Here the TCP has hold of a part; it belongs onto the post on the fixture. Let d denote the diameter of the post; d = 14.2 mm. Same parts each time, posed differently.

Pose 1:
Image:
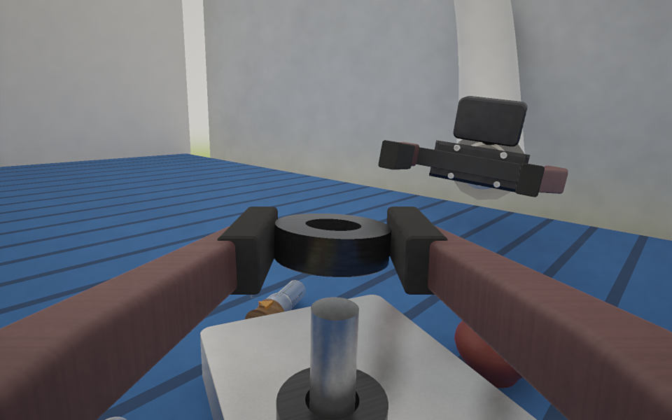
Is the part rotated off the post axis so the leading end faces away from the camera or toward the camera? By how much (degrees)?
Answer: Toward, 4°
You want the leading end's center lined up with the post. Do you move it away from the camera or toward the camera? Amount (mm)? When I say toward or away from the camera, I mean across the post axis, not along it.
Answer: Toward, 8 mm
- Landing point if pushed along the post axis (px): (330, 296)
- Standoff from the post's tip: 13 mm

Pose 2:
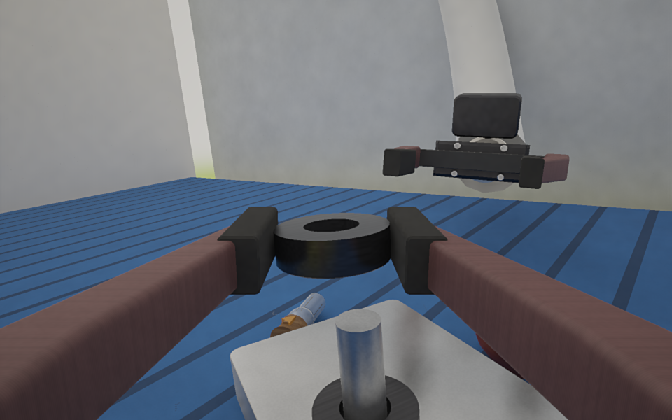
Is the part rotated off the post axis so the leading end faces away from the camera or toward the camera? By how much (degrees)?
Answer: Toward, 2°
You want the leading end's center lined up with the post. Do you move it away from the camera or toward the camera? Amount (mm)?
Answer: Toward, 3 mm
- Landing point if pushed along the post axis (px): (338, 316)
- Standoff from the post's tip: 20 mm

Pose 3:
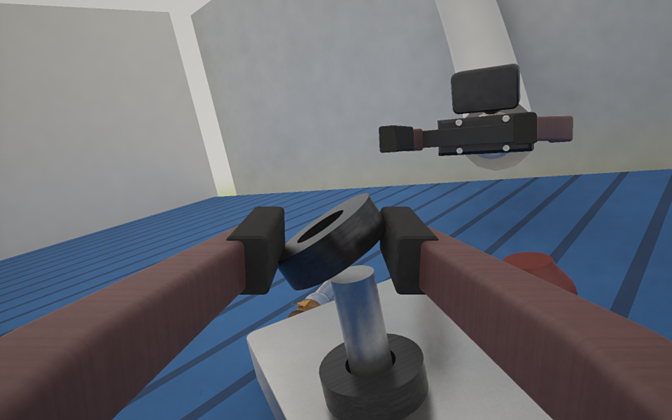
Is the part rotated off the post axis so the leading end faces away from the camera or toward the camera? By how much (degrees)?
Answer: Toward, 2°
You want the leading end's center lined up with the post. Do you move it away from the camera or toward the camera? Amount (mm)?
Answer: Away, 4 mm
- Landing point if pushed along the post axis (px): (345, 279)
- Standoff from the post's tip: 8 mm

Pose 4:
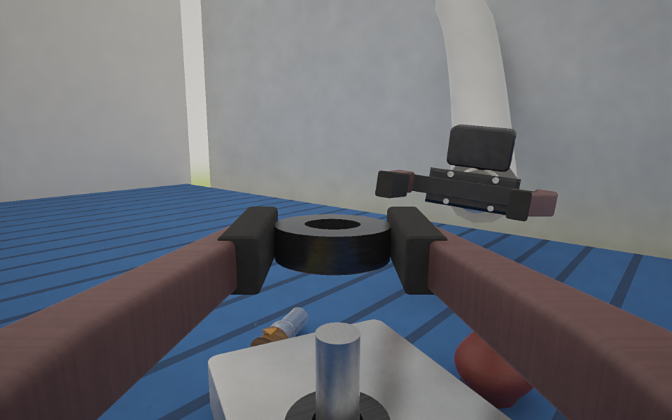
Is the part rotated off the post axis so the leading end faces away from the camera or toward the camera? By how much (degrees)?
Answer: Toward, 2°
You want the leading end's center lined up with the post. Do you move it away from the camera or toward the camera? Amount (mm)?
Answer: Toward, 1 mm
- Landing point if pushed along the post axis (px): (332, 331)
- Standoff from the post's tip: 24 mm

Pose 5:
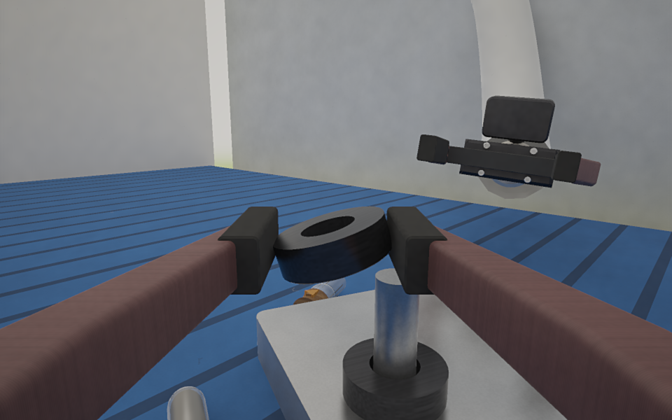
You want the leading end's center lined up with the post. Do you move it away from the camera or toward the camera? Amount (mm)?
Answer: Away, 5 mm
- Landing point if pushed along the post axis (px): (337, 280)
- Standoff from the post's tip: 7 mm

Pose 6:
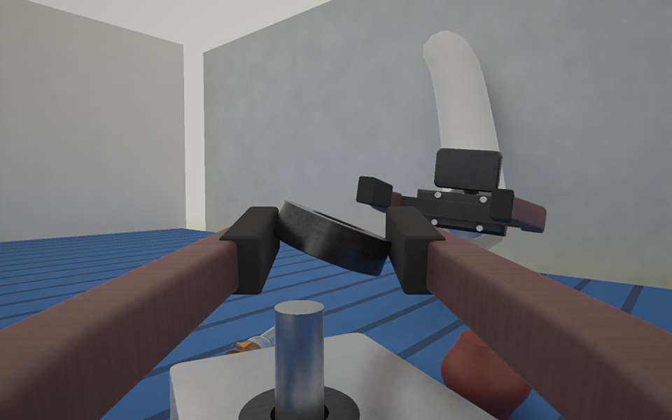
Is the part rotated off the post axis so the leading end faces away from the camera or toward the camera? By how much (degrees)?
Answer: Toward, 1°
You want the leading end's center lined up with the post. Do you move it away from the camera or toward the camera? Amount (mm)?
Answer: Toward, 7 mm
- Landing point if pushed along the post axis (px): (326, 300)
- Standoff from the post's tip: 14 mm

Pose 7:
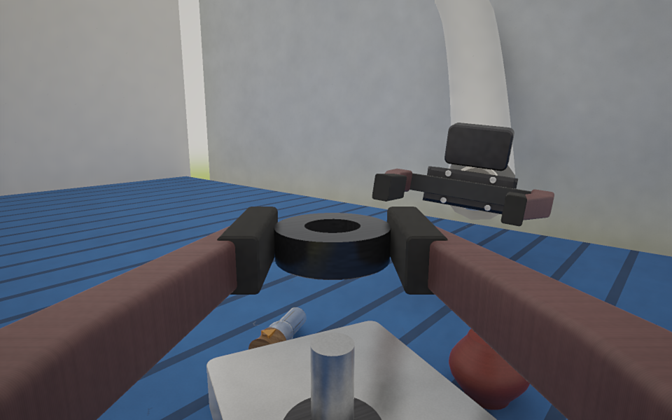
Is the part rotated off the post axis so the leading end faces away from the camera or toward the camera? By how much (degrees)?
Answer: 0°
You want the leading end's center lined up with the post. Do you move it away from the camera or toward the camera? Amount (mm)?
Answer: 0 mm
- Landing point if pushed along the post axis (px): (332, 343)
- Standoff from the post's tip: 29 mm

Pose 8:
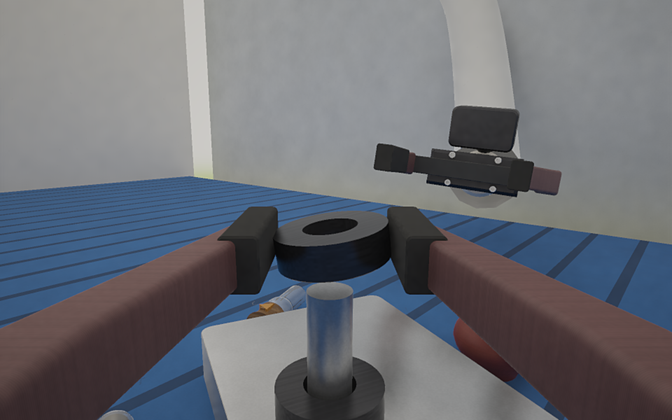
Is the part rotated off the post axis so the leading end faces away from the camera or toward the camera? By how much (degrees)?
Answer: Away, 3°
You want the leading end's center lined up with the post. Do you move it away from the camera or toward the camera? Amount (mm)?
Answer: Toward, 3 mm
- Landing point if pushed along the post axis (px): (334, 286)
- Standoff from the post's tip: 9 mm
